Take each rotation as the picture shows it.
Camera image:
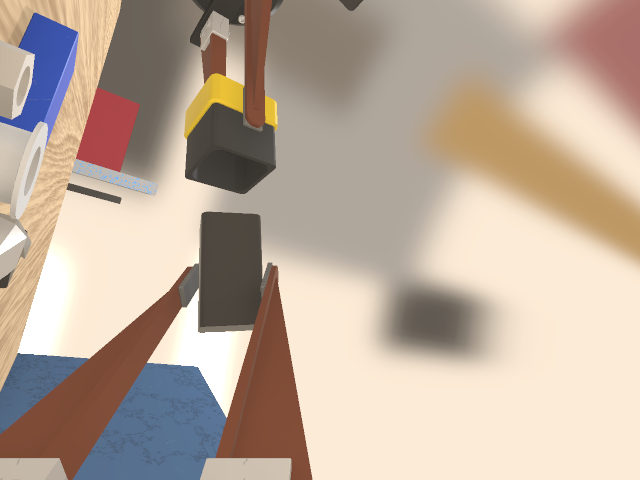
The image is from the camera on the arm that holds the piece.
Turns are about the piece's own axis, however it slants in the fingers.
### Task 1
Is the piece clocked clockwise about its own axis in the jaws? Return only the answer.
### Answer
Yes
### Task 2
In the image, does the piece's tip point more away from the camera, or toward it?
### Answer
Away
